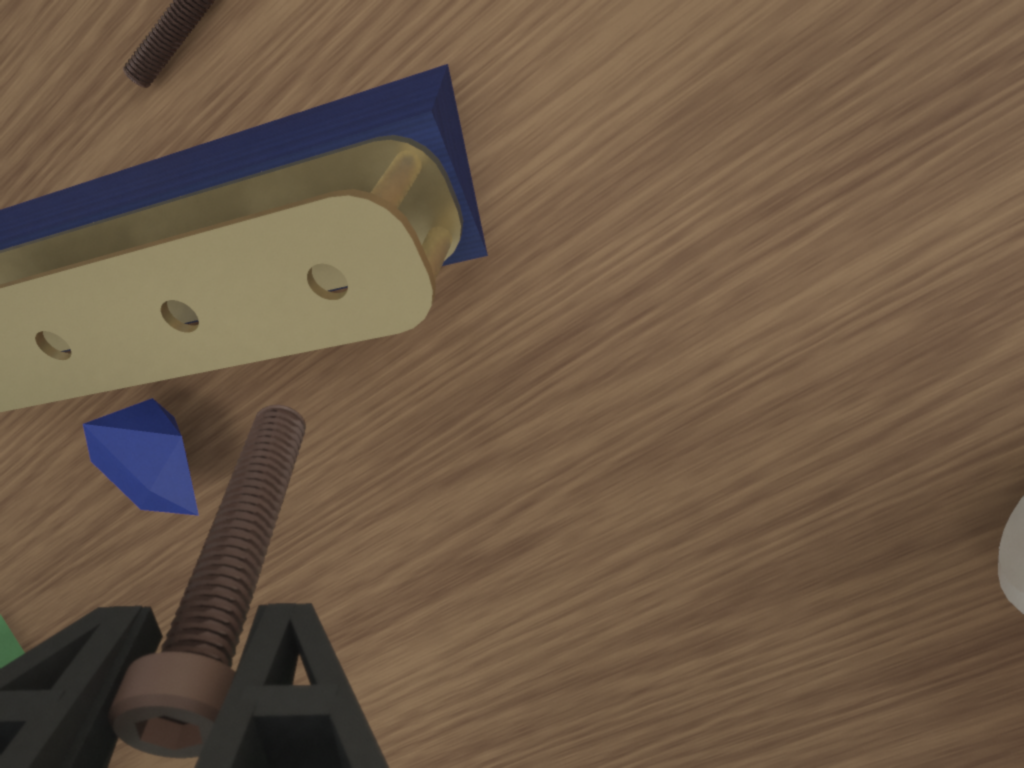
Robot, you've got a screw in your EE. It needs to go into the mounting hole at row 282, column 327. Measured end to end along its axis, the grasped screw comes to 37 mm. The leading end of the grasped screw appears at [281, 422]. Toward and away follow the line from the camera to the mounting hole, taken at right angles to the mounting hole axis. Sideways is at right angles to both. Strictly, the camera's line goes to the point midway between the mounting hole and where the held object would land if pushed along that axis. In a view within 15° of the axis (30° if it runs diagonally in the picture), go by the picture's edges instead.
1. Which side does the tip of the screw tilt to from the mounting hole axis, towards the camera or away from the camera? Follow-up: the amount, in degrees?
7.9° away

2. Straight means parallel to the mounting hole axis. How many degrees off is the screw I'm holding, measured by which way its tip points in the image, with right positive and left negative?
-6.8°

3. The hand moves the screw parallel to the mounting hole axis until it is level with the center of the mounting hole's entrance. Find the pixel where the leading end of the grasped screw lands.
[381, 251]

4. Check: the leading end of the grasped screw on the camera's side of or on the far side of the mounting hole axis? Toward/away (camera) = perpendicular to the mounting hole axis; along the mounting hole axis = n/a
camera's side

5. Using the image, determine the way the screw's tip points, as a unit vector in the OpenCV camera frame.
[-0.02, -0.61, 0.80]

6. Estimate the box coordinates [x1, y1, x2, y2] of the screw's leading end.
[256, 403, 306, 440]

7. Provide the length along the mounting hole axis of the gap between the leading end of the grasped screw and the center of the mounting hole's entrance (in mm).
40.9

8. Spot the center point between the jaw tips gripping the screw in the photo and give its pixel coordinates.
[210, 619]

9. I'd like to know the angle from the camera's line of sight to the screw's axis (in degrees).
43.0

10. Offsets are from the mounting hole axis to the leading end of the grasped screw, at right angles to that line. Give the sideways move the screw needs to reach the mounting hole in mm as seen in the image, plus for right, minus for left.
-4.8 mm
